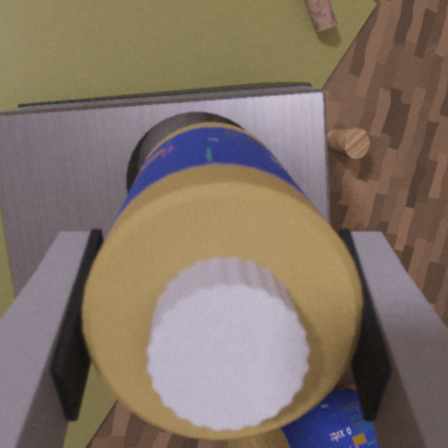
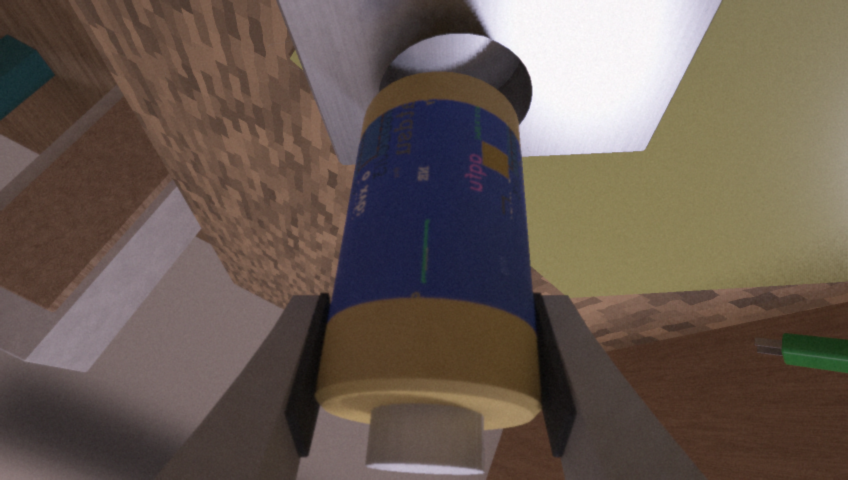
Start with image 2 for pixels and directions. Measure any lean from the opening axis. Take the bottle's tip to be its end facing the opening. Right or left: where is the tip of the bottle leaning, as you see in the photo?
right

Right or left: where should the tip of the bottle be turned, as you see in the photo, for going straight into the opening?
left

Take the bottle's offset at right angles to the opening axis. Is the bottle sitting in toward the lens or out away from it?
in

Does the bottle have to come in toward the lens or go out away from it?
out

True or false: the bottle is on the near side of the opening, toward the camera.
True

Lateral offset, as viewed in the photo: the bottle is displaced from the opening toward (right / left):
Left

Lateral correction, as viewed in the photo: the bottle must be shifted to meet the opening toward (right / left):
Right
